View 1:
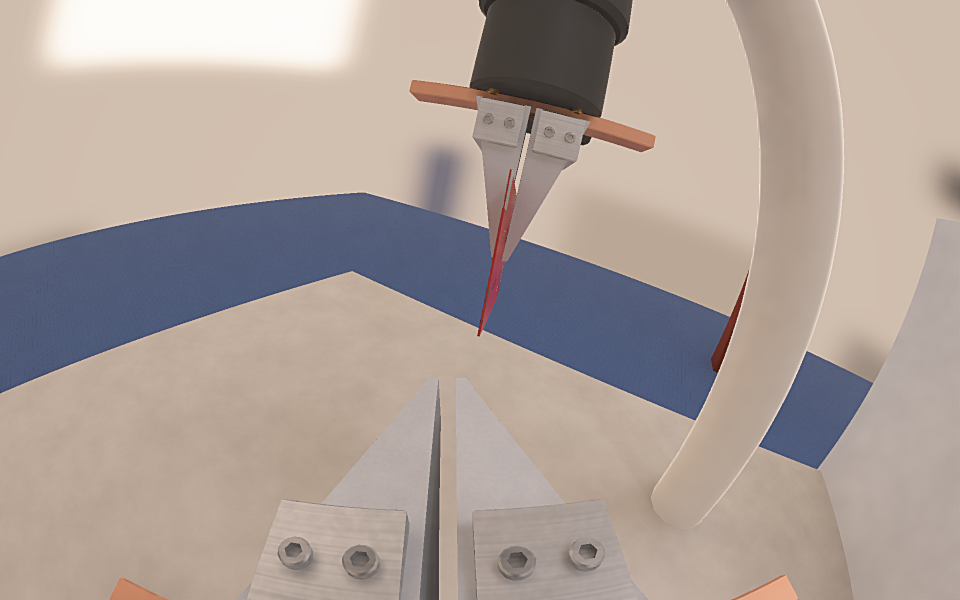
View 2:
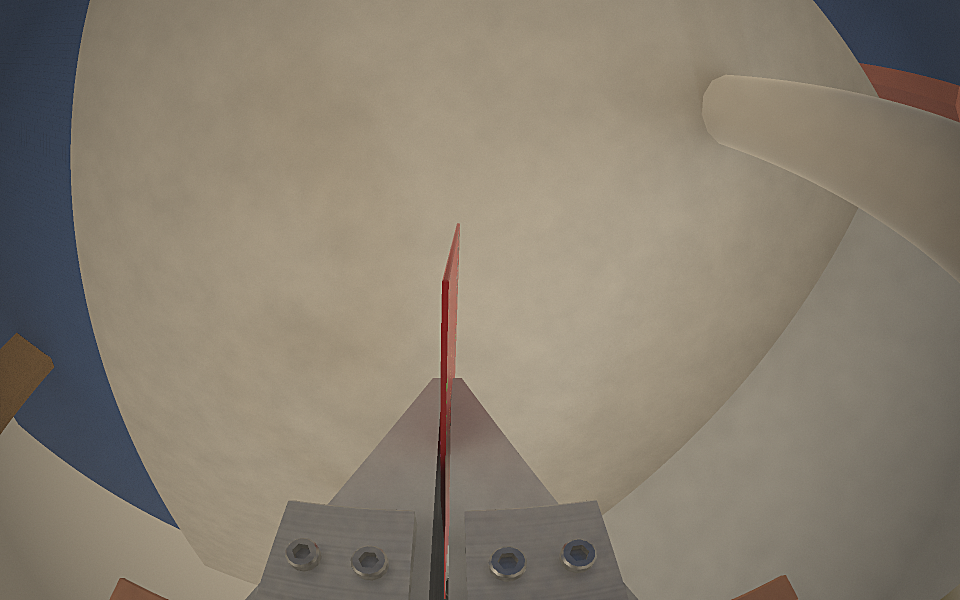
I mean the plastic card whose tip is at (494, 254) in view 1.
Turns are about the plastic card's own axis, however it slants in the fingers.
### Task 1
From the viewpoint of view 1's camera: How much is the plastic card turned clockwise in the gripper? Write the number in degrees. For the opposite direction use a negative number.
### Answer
-2

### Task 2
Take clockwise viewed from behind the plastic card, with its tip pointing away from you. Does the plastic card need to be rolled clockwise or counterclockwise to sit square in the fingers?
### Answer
Counterclockwise
